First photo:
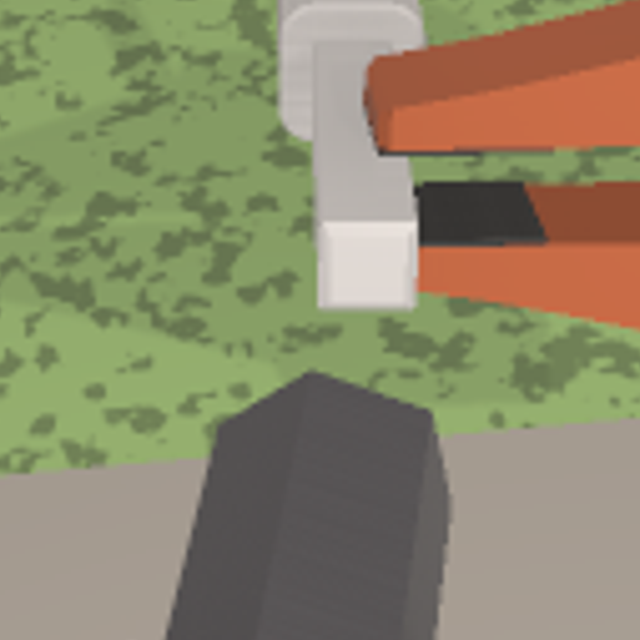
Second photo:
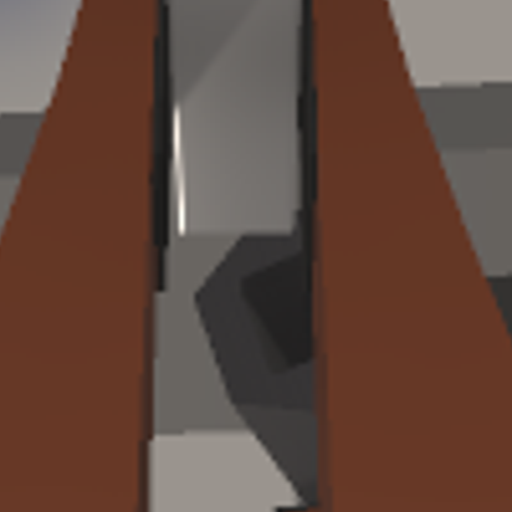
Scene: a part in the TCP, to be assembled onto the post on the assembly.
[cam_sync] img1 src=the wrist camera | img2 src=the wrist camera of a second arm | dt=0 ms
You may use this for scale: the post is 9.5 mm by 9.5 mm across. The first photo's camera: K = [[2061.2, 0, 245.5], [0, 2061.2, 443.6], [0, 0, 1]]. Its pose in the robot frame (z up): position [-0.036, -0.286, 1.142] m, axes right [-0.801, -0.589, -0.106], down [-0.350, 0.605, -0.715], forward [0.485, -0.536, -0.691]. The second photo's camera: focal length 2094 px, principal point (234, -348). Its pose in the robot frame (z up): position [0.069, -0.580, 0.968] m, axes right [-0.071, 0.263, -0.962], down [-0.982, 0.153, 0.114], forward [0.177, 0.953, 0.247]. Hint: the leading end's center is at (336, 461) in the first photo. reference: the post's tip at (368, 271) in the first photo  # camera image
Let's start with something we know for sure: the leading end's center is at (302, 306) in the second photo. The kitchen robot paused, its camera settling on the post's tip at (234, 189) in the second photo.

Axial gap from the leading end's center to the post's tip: 25.8 mm
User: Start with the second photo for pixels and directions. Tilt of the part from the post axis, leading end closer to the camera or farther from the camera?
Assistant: Closer
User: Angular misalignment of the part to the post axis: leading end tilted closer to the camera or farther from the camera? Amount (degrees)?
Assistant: Closer, 9 deg
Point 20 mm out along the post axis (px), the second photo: (234, 310)
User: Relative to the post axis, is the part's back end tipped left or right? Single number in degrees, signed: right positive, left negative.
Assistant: 13
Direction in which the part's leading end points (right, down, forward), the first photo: [0.16, -0.67, 0.72]
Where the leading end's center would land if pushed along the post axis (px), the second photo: (309, 152)
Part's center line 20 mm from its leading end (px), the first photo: (304, 632)
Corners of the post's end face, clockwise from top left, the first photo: (327, 233), (411, 233), (408, 308), (326, 308)
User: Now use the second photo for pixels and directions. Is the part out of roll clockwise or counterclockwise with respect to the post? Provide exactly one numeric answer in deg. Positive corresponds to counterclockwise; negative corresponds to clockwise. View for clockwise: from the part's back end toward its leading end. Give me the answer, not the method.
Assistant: -19
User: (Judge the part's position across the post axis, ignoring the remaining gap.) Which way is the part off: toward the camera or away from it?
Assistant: Away from the camera, 3.8 mm.
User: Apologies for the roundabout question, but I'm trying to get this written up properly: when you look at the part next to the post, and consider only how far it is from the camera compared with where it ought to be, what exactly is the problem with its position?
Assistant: It's too far from the camera
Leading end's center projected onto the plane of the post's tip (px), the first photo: (330, 330)
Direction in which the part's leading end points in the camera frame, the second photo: [-0.23, -0.59, -0.77]
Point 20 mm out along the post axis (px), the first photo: (376, 366)
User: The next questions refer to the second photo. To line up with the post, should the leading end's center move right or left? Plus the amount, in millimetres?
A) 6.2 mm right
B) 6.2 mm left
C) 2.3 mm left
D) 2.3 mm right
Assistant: B
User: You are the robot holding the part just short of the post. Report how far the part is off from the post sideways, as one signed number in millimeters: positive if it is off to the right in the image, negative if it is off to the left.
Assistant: +6.2 mm
